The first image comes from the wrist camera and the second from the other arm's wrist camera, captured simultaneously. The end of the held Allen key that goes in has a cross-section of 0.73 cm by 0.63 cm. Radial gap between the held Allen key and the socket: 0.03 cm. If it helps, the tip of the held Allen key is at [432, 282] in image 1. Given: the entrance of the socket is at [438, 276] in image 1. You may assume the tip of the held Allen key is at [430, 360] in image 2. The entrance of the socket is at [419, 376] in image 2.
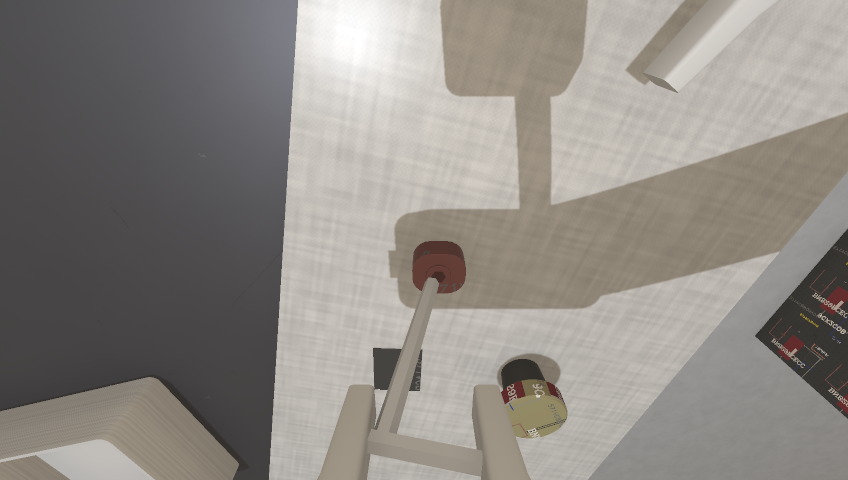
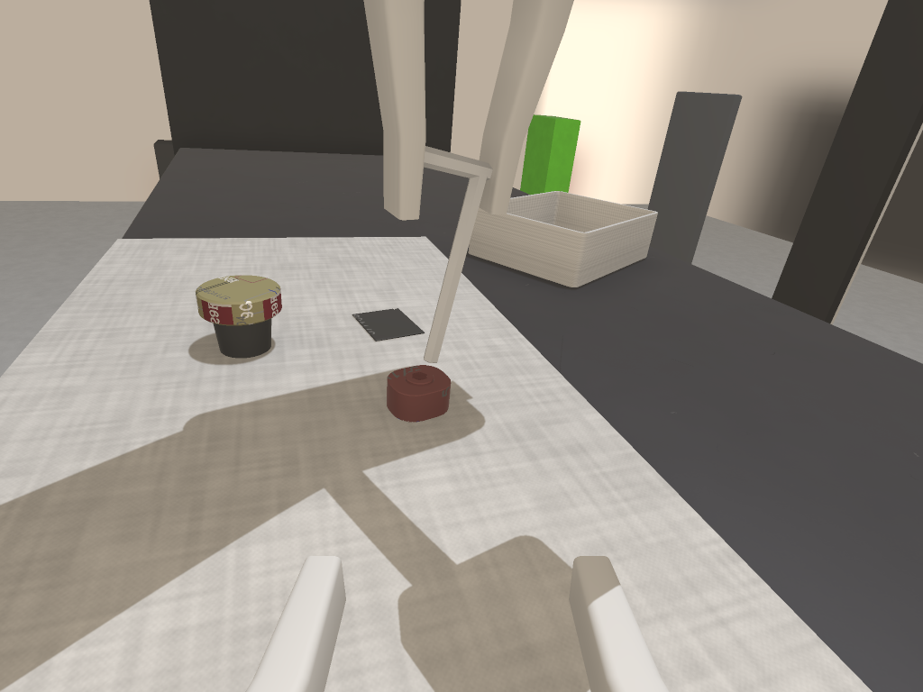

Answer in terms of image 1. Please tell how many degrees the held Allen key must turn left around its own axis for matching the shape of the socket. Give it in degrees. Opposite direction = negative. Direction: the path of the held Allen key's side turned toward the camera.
-1
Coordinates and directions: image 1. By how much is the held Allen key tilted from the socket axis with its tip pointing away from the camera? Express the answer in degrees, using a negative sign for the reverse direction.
1
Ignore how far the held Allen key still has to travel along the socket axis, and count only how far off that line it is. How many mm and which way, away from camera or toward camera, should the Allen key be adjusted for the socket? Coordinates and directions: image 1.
2.9 mm away from the camera.
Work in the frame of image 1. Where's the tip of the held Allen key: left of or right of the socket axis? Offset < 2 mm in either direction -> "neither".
left
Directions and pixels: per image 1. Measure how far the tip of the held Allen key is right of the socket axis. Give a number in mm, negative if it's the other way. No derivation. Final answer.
-3.4
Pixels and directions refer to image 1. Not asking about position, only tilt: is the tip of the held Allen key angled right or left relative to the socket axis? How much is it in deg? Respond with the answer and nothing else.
right, 11°
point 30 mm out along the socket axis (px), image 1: [440, 314]
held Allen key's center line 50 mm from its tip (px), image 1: [408, 356]
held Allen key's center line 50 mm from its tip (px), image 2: [457, 254]
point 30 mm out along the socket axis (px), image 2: [422, 317]
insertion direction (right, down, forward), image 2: [-0.08, 0.89, 0.46]
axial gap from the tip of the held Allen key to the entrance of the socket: 8.8 mm
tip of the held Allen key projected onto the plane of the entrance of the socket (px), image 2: [429, 377]
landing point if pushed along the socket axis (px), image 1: [431, 272]
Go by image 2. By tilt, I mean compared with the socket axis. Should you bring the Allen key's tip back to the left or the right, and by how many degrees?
The right, 10°
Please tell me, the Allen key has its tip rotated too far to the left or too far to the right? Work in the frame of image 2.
Too far to the left.
